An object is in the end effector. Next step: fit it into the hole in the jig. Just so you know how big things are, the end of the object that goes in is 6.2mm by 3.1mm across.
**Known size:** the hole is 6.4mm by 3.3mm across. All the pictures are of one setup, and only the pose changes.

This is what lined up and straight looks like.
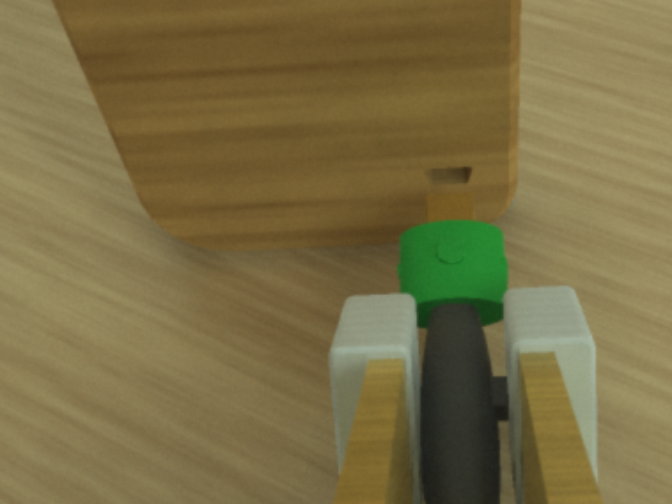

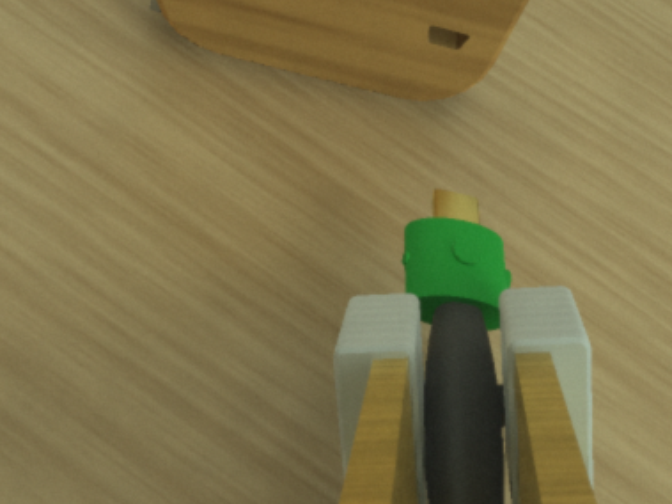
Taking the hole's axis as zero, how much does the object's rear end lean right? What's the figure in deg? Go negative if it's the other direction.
0
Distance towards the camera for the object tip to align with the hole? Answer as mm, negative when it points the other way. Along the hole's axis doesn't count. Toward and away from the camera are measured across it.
0.0
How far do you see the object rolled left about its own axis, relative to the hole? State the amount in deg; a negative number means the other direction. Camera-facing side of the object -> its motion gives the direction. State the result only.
0
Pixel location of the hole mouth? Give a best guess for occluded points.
(446, 38)
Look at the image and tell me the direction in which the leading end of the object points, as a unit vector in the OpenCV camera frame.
[0.00, -0.79, 0.61]
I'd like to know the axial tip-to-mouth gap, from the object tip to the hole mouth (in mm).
31.8 mm

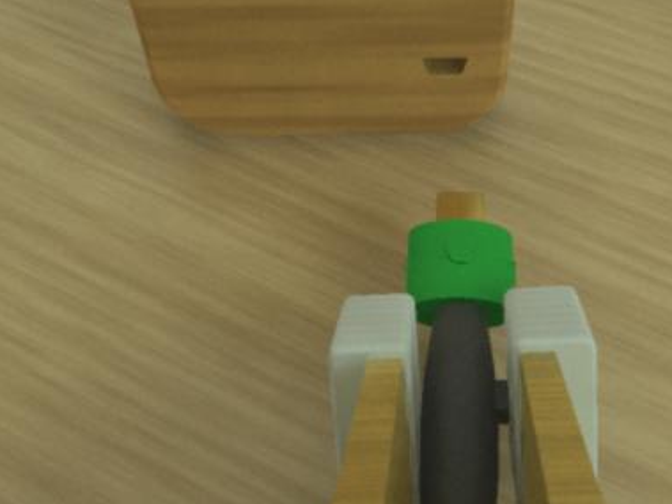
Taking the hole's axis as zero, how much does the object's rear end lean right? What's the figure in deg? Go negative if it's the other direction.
-2
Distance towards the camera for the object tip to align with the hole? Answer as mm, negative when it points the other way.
1.5
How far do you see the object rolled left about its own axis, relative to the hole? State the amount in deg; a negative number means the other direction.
-1
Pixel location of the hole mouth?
(445, 66)
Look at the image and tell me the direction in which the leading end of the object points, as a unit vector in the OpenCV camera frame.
[0.04, -0.80, 0.60]
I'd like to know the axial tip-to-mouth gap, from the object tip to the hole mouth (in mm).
23.8 mm

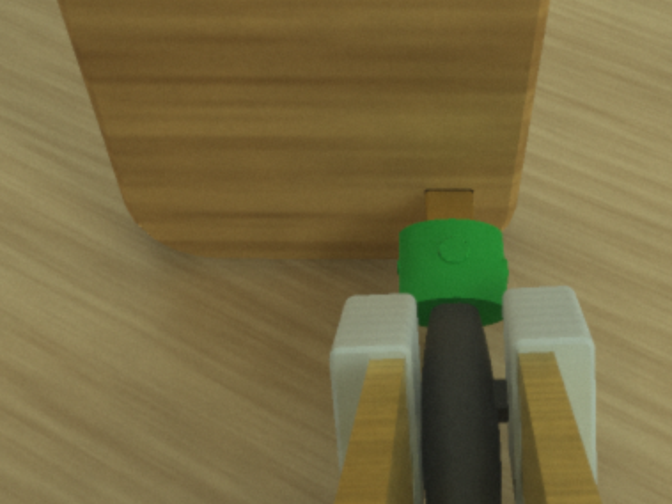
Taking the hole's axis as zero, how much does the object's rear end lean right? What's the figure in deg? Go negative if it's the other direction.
0
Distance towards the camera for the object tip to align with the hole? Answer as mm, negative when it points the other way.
0.0
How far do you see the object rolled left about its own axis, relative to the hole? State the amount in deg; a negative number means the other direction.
0
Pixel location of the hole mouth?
(448, 197)
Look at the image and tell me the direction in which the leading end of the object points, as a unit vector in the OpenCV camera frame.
[-0.01, -0.80, 0.60]
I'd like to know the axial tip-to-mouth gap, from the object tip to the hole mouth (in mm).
0.2 mm

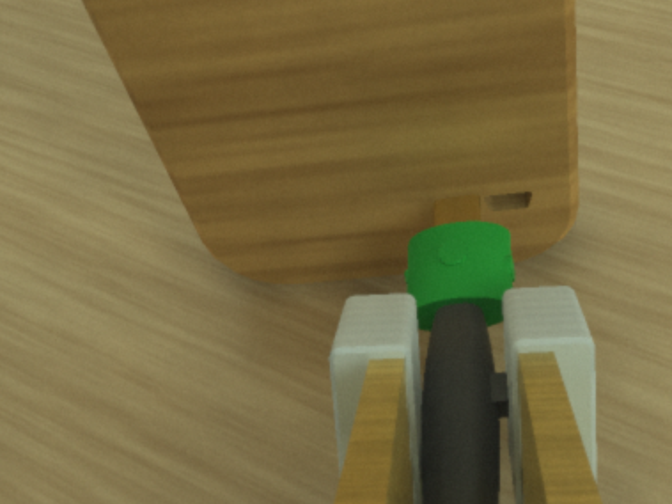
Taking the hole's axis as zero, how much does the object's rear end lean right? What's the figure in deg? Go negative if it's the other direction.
-2
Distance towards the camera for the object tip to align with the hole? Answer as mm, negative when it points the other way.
-0.8
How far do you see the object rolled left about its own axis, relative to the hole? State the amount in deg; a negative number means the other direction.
5
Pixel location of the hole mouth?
(508, 201)
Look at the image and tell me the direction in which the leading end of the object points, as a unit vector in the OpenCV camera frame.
[0.04, -0.77, 0.64]
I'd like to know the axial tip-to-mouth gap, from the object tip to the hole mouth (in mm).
0.5 mm

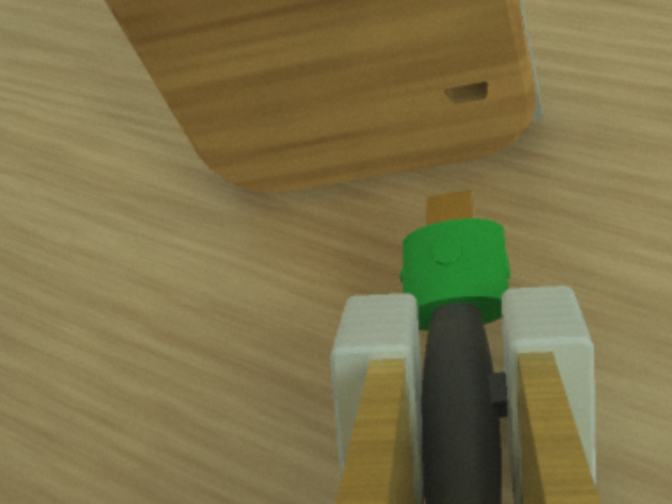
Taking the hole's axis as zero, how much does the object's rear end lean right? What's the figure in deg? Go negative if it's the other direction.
0
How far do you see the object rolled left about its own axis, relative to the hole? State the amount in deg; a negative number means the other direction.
1
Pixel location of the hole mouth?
(467, 93)
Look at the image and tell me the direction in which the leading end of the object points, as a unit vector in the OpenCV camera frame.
[0.00, -0.79, 0.61]
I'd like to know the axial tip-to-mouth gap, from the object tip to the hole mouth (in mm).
20.0 mm

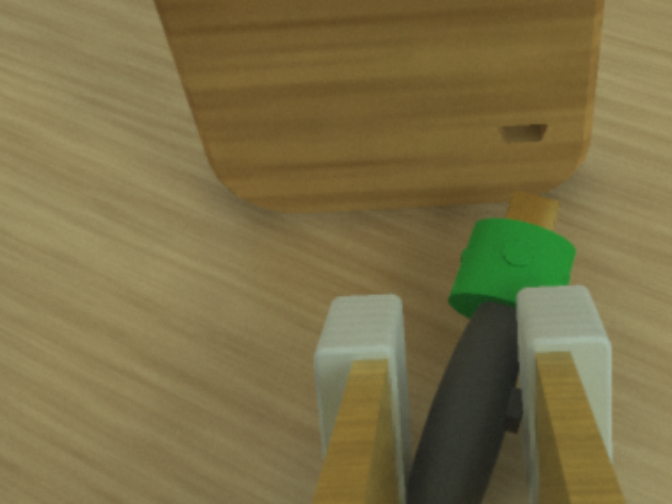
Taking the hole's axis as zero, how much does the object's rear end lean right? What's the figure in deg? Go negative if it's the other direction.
-18
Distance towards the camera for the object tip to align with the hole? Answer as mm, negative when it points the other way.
3.4
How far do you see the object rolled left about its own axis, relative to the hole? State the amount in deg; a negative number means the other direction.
-6
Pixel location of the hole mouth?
(522, 133)
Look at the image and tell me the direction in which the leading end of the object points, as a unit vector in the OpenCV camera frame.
[0.31, -0.77, 0.55]
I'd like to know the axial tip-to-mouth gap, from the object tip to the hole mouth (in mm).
9.2 mm

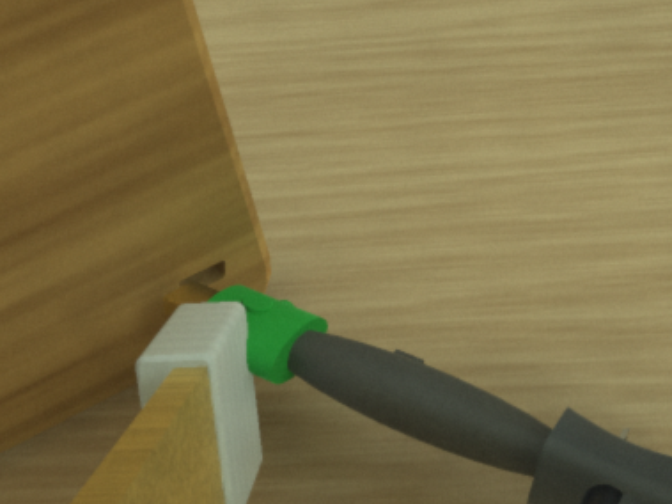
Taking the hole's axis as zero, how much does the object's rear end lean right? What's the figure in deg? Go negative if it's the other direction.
32
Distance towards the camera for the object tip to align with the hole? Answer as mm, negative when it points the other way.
-1.4
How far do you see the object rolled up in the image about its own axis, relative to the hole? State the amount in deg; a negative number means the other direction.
32
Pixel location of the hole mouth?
(204, 278)
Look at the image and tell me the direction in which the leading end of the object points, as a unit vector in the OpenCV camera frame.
[-0.88, -0.33, 0.33]
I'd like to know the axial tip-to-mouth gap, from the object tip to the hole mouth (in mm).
1.8 mm
